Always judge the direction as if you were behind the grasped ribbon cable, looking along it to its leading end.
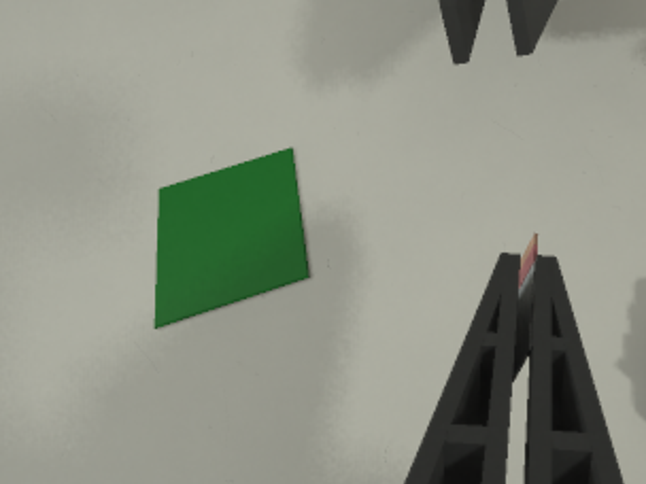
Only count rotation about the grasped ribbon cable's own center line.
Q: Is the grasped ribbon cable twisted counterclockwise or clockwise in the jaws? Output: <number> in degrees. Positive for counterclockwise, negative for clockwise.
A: -20
